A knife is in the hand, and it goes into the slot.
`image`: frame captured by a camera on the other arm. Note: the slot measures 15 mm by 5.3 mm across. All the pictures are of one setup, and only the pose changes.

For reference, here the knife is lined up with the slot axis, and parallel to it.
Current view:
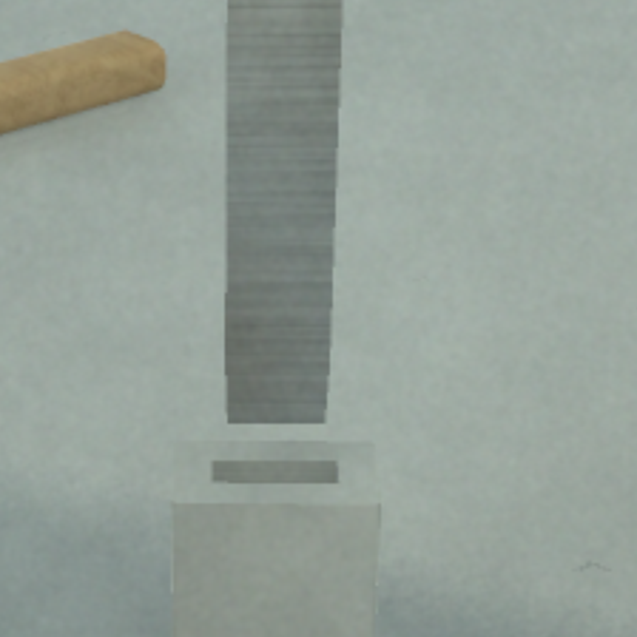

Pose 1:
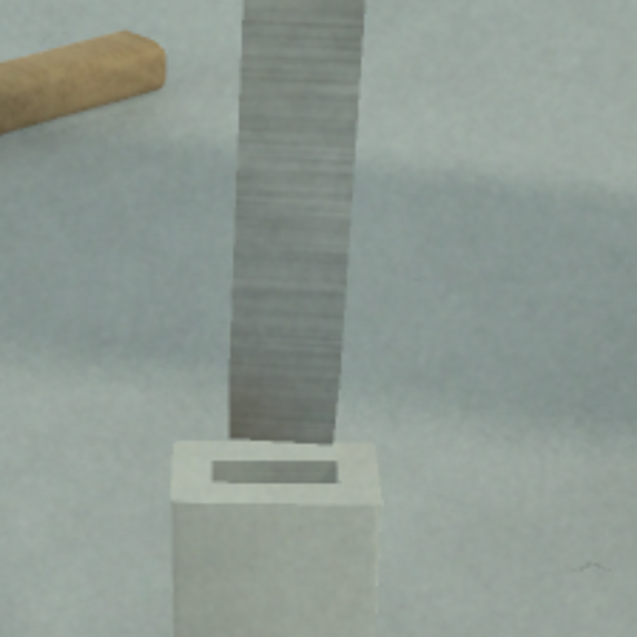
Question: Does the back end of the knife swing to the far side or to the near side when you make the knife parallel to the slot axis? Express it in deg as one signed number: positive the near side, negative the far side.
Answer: 2

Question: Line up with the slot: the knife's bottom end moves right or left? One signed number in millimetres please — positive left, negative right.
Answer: 0.7

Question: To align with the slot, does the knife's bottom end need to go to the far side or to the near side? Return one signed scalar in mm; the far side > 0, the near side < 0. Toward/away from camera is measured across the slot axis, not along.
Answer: 12.3
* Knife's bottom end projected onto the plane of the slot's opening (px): [279, 526]

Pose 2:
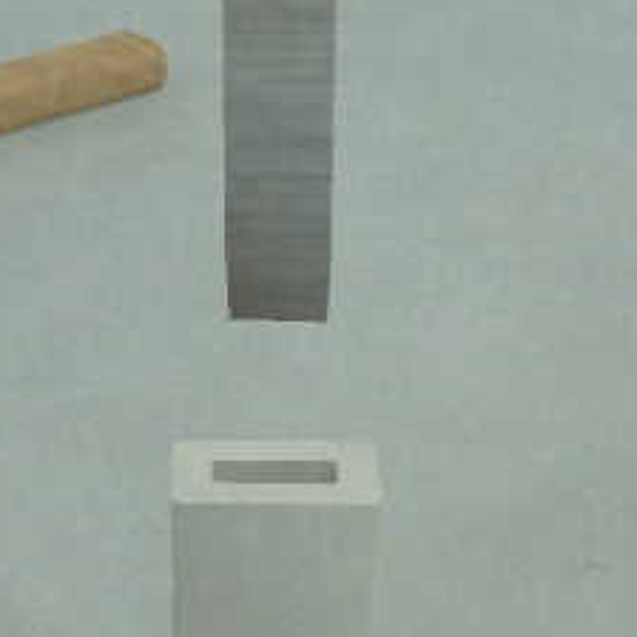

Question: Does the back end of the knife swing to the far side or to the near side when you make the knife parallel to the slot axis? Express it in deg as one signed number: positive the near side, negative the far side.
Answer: 1

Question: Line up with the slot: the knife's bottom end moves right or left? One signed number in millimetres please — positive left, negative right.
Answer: 0.0

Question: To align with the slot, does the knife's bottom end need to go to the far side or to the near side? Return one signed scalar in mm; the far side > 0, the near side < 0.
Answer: -4.8
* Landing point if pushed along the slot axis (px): [275, 452]

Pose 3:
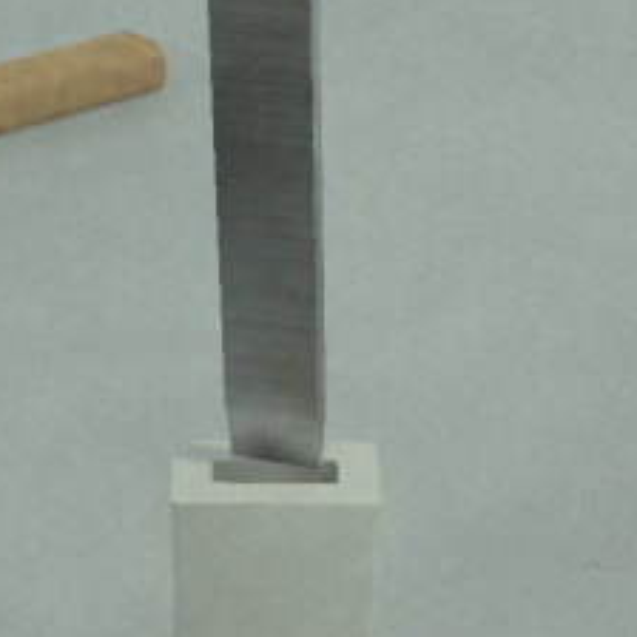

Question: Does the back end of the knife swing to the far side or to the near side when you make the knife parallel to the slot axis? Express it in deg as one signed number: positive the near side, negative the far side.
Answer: 2

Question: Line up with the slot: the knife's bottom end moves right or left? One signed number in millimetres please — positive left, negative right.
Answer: 0.2

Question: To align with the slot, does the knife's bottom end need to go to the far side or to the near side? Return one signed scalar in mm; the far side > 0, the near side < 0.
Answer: -2.0
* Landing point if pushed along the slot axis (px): [276, 463]

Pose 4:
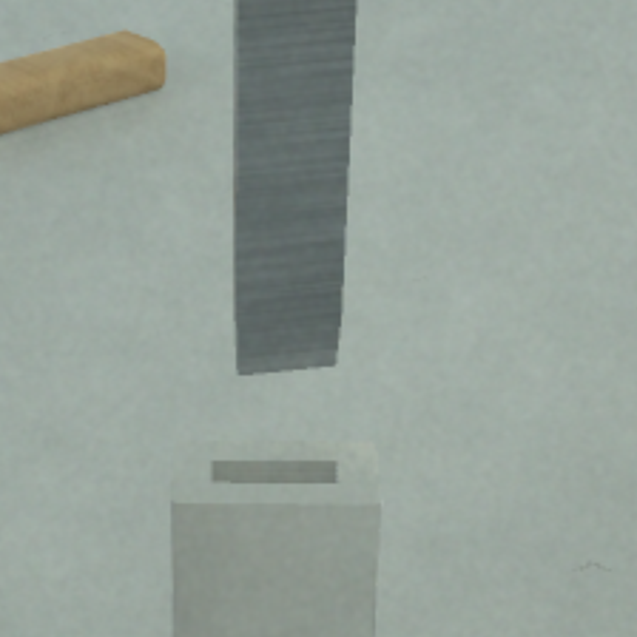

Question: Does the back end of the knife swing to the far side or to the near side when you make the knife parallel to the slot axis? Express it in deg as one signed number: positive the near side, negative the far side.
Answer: -13

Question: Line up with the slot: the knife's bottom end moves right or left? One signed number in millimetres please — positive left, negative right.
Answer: 1.1

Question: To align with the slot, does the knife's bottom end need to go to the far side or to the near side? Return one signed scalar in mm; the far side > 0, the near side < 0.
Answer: -0.6
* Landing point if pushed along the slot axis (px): [283, 469]

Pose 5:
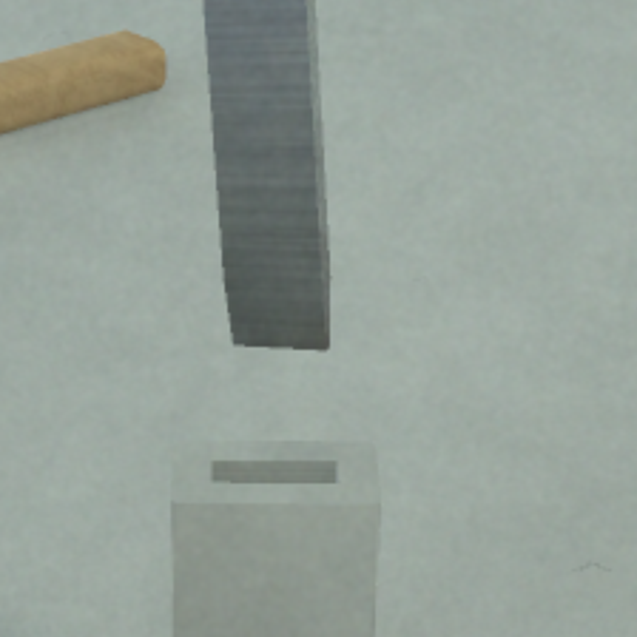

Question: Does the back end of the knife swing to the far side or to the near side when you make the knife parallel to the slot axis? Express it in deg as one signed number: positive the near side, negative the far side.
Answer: 11

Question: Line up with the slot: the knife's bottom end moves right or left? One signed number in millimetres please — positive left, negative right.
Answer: 0.4

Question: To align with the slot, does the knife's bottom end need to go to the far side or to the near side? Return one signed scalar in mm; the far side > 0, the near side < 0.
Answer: 4.6
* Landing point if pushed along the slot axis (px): [277, 491]

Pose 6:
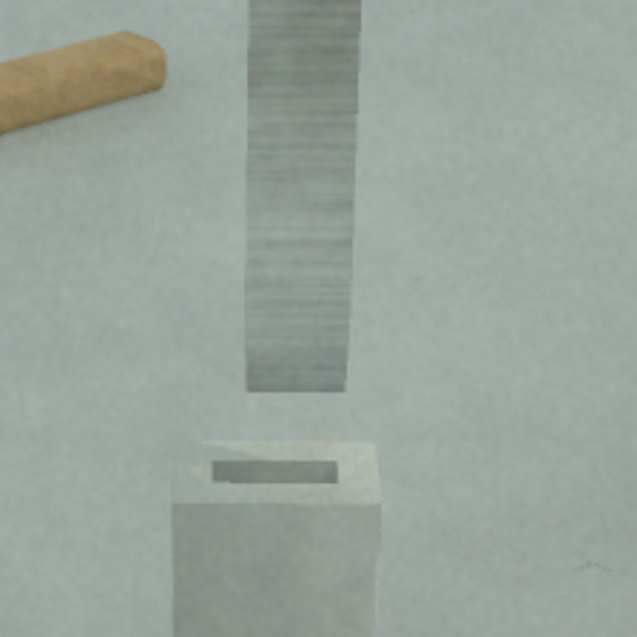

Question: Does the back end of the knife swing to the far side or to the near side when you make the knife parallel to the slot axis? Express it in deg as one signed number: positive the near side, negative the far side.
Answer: 8

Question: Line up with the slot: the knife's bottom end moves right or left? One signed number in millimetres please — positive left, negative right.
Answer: 2.2
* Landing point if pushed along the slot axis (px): [293, 472]

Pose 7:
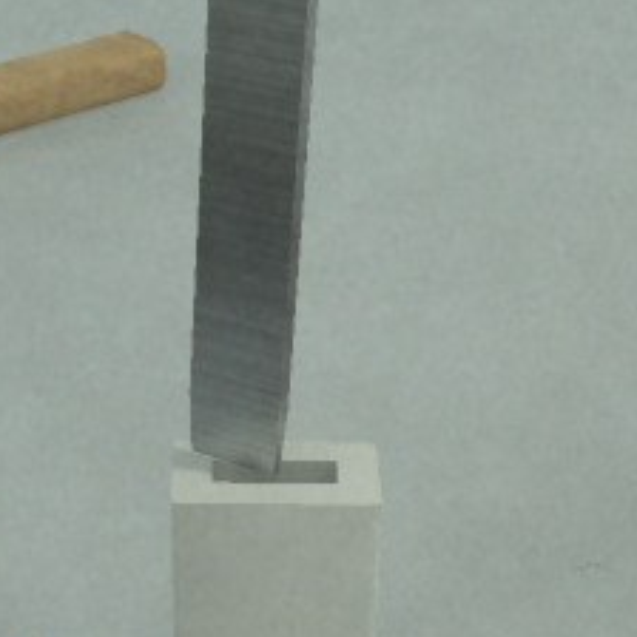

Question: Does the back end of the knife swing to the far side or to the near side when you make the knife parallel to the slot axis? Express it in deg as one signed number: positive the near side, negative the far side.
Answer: 2

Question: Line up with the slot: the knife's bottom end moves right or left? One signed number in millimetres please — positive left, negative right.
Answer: -4.8

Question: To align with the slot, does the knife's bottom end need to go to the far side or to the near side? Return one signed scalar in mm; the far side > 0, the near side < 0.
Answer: -1.1
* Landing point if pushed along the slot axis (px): [234, 466]
